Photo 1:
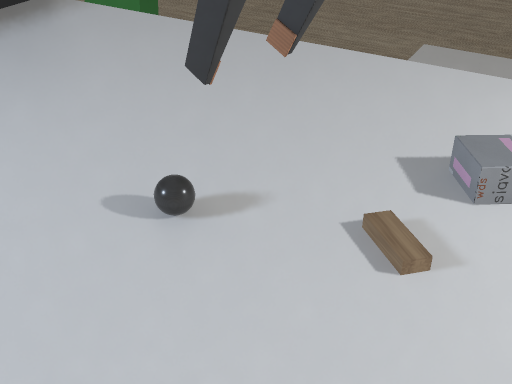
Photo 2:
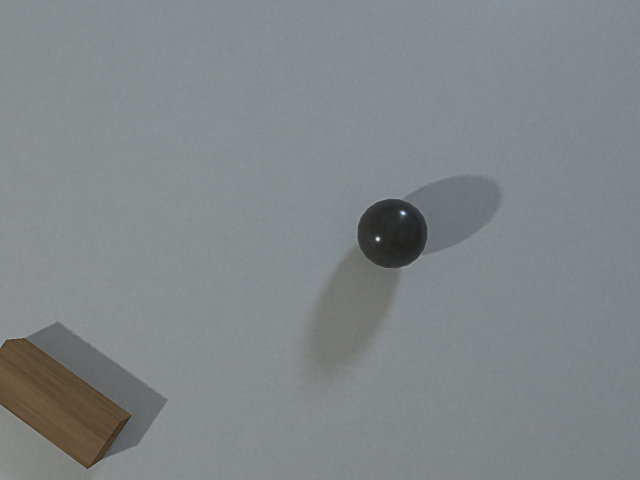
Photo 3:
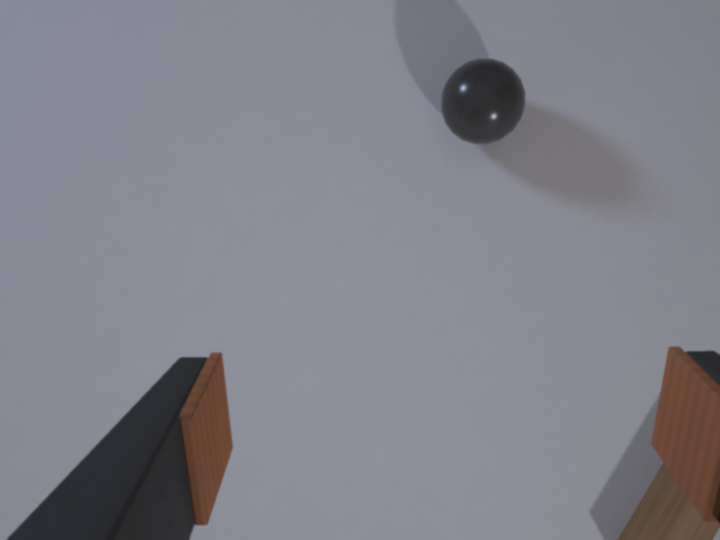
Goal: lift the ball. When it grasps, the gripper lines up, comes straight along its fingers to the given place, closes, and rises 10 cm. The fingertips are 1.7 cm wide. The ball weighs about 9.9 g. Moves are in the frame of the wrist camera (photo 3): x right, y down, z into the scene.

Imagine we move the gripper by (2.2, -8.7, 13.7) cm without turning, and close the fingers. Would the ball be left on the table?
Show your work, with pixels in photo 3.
Open fingertips: (366, 88) and (536, 84)
Their height above the table: 2.1 cm
Way in: clear.
The fingers overlap it by 1.3 cm from their tips.
Width at the pads: 3.0 cm
Once gripped, the pads press on it about 10° from head-on.
Weight: about 9.9 g
Center of mass: (482, 102)
The pads can hold that.
Answer: No.
